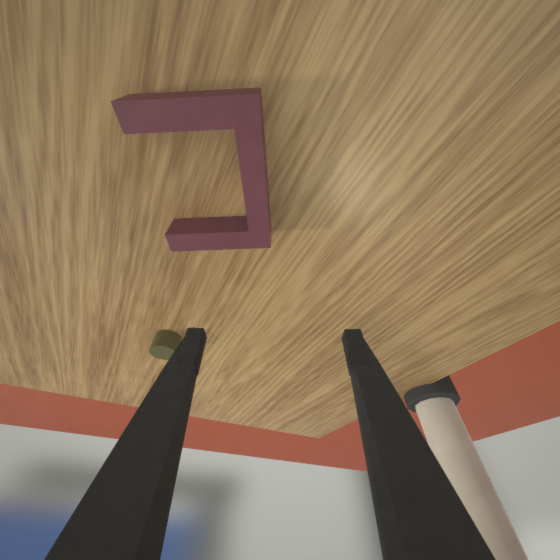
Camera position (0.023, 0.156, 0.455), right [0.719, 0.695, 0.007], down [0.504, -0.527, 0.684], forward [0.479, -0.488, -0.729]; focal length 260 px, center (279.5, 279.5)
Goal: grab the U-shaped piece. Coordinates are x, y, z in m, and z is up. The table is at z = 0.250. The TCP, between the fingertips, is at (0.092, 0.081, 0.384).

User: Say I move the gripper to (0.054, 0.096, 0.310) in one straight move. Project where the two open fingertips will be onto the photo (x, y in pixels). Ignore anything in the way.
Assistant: (189, 187) and (301, 189)

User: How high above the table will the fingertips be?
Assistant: 0.060 m

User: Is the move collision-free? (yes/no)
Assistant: yes

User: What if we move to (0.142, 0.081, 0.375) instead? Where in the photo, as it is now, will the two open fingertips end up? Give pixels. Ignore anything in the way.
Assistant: (281, 354) and (390, 355)

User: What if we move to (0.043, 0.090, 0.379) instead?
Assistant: (109, 257) and (281, 259)

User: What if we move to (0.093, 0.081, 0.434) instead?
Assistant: (178, 462) and (372, 461)

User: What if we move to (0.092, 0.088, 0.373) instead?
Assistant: (218, 308) and (350, 309)

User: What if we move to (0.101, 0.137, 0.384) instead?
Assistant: (307, 279) and (474, 280)

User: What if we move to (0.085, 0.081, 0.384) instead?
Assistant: (193, 326) and (333, 327)

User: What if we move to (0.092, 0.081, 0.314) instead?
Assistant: (227, 245) and (323, 246)

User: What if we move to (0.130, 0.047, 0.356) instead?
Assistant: (234, 342) and (328, 342)
